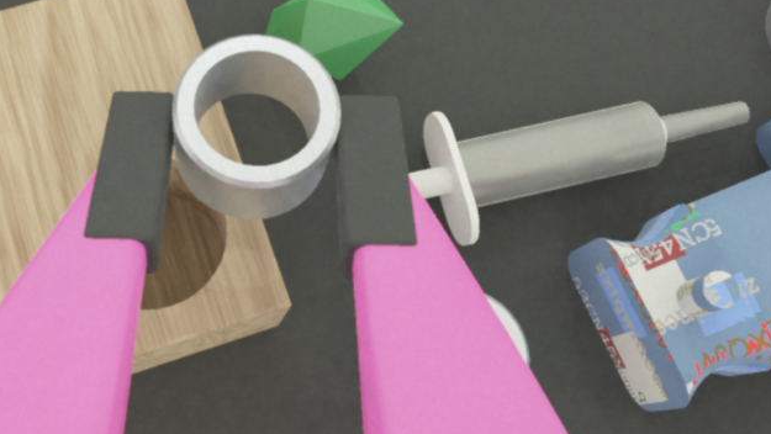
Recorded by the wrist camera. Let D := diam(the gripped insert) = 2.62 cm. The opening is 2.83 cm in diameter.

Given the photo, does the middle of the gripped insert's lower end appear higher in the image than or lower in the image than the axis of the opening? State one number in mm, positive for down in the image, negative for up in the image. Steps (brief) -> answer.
Lower end at (251, 146), opening at (148, 230)
Gap along the axis ≈ 12.5 mm
Pushed straight in, it lands at (246, 166)
Its miss has a component of 65.1 px up in the image
Scale that way ≈ 5.36 px/mm
Offset = 65.1 / 5.36 = 12.1 mm
Answer: -12.1
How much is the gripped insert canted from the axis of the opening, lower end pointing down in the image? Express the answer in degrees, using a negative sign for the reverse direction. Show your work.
Lower end at (251, 146)
10 mm back along its center line: (254, 122)
If it were straight, that would be at (255, 127)
The difference has a component of 4.3 px up in the image
At about 5.88 px/mm, that's 4.3 / 5.88 = 0.7 mm
Its upper end leans asin(0.7 / 10) = 4° that way, so its lower end points down in the image
Answer: 4
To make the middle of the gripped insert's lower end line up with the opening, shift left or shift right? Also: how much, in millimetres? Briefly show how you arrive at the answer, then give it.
Lower end at (251, 146), opening at (148, 230)
Gap along the axis ≈ 12.5 mm
Pushed straight in, it lands at (246, 166)
Its miss has a component of 97.9 px right
Scale that way ≈ 5.55 px/mm
Offset = 97.9 / 5.55 = 17.6 mm
Answer: Left, 17.6 mm
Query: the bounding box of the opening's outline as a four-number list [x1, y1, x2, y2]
[69, 155, 227, 309]
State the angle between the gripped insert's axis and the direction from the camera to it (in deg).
22 deg
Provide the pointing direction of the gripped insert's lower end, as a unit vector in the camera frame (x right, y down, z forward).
[-0.04, 0.35, 0.93]
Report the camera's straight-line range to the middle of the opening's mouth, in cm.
17.8 cm
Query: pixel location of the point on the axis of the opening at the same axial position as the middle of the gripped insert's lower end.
(145, 214)
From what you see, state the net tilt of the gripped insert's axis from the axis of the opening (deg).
4 deg
